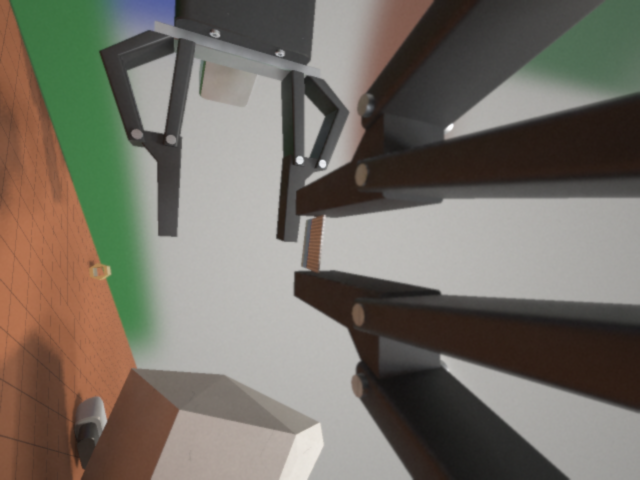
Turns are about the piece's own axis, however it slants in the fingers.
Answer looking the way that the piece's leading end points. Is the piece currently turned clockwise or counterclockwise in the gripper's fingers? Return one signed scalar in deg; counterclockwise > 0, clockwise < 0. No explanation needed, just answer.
-5.1
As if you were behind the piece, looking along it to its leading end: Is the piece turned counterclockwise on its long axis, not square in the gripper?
No
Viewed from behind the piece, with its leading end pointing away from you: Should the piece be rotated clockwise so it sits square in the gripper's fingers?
No
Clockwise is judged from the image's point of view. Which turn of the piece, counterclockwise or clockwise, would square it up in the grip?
Counterclockwise
